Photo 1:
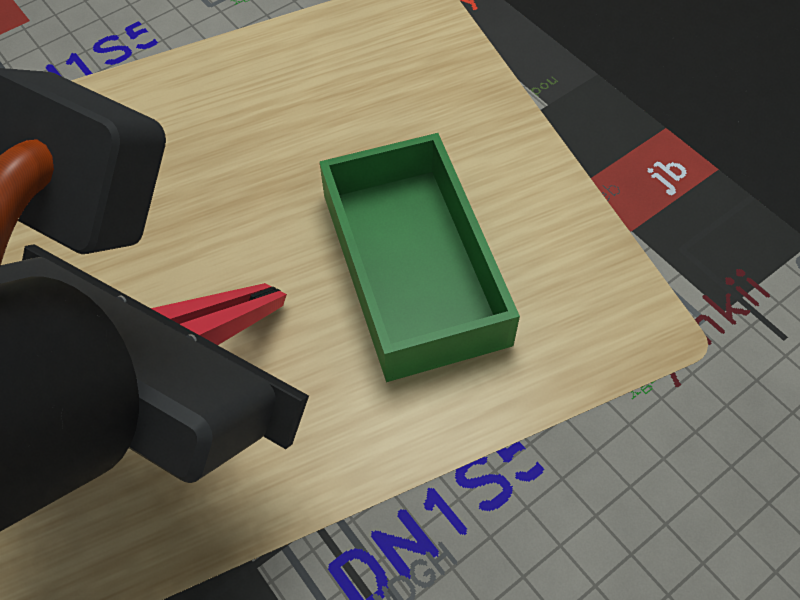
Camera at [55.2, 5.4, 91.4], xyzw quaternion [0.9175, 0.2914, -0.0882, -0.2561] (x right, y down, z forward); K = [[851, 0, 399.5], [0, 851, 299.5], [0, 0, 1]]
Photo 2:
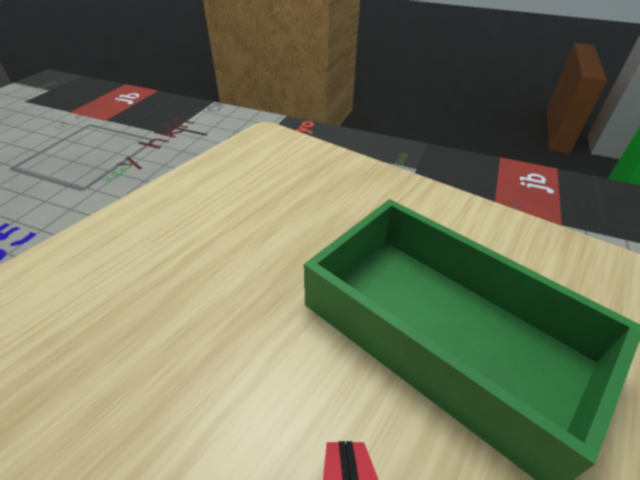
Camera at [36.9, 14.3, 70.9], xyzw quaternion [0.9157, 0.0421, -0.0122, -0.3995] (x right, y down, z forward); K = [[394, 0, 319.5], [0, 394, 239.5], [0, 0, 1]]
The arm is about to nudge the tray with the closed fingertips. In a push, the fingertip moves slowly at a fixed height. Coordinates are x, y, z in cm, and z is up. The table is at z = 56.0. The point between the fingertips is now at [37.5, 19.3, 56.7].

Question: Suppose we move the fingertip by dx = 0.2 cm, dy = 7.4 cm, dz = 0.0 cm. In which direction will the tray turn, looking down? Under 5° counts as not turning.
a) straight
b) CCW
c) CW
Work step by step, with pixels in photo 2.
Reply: The push goes from [345, 449] to [356, 284].
In photo 2, it goes mostly up.
The center of mass is at [451, 320]. Projected to the push's height, it's at [449, 324].
The push's line passes left of the center of mass.
Pushing up, left of the center of mass, turns it clockwise.
Answer: c

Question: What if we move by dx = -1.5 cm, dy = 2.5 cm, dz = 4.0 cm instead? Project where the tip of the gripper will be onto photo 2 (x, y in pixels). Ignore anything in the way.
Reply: [307, 314]

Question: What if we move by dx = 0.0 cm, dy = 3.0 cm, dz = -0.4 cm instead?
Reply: [347, 373]

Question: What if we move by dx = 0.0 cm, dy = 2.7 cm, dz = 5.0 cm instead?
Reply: [357, 291]

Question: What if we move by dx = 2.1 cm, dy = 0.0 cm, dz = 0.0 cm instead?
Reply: [408, 455]
